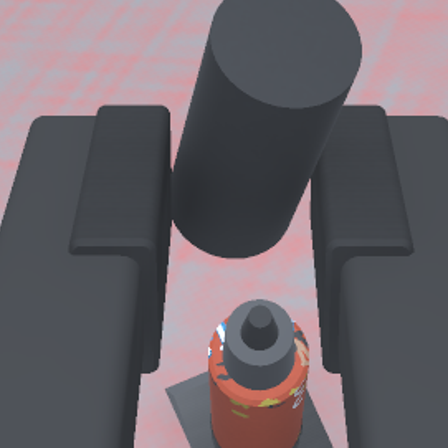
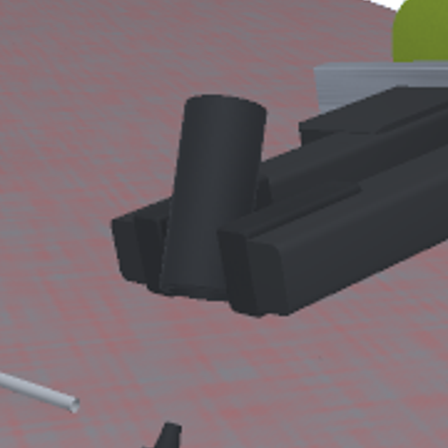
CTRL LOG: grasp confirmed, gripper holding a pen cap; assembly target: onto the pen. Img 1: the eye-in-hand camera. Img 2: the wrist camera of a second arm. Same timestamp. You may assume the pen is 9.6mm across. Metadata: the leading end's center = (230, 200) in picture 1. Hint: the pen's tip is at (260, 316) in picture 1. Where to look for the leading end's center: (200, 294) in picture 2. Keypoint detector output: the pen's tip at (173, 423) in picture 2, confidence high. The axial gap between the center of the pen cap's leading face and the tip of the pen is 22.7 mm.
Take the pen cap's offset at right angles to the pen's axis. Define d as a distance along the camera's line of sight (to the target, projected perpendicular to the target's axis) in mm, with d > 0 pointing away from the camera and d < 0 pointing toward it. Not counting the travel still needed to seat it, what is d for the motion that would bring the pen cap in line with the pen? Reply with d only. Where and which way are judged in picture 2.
5.8
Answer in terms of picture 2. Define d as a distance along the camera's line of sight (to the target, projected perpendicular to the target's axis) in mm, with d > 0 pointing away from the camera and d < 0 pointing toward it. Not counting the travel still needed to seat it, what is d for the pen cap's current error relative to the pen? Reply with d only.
-5.8
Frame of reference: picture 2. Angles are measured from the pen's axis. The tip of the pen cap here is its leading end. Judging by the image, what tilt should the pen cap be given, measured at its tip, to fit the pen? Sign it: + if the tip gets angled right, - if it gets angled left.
-7°
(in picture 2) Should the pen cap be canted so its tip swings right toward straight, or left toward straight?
Left
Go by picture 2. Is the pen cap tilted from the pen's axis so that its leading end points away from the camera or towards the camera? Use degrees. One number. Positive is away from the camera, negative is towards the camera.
-6
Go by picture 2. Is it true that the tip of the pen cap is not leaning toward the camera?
No
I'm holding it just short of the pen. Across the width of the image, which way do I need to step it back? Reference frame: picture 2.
To the right.
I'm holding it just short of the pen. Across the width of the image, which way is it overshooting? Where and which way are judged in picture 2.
To the left.
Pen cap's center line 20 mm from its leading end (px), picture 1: (262, 109)
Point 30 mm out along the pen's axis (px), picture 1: (263, 212)
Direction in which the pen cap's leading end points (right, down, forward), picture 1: [-0.17, 0.57, 0.80]
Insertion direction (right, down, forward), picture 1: [-0.01, 0.56, 0.83]
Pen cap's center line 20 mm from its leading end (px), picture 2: (216, 178)
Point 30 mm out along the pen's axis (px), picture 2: (218, 256)
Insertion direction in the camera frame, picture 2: [-0.26, 0.97, 0.04]
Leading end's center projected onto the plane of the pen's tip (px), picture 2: (165, 424)
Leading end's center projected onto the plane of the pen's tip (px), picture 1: (231, 279)
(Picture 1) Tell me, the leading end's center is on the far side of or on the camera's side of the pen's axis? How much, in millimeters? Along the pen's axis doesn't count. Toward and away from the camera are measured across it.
4.7 mm to the far side
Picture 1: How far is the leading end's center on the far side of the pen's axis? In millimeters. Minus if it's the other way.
4.7
